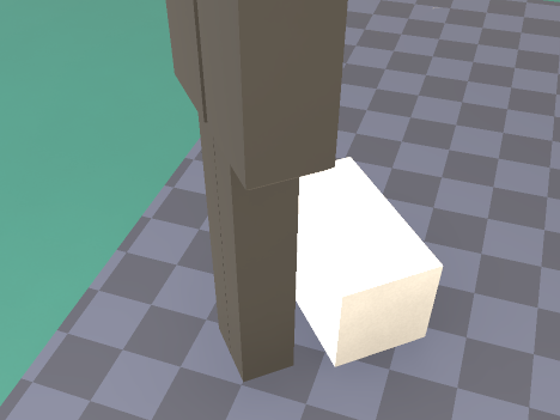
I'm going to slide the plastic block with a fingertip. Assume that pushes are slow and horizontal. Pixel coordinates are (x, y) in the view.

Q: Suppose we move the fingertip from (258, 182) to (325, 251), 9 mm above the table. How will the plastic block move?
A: It slides along with almost no turn.
